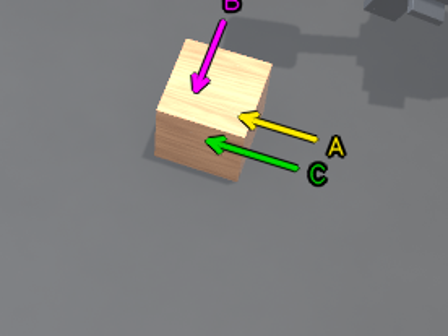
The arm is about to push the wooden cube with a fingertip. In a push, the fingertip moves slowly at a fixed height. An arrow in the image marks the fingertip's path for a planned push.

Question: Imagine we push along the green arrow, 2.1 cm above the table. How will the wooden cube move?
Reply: It slides, and turns clockwise by about 30° (seen from above).
